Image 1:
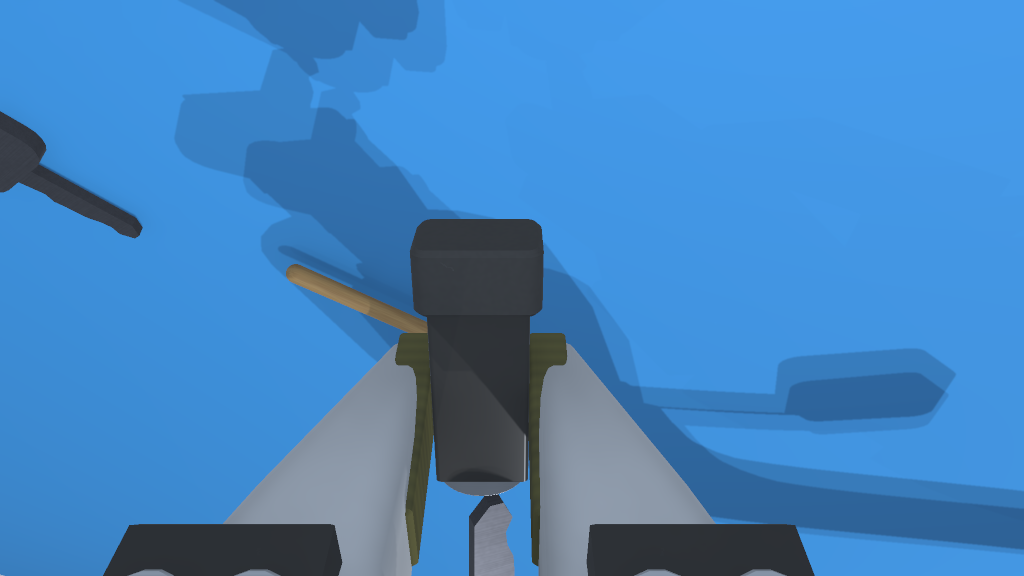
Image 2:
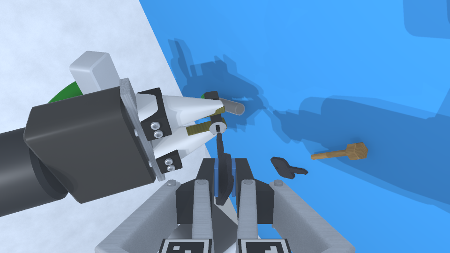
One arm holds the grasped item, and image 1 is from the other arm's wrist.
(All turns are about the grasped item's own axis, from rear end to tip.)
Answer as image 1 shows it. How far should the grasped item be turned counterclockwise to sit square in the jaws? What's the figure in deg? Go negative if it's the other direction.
-17
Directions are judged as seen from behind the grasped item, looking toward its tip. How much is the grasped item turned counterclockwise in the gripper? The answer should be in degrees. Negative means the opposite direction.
-17
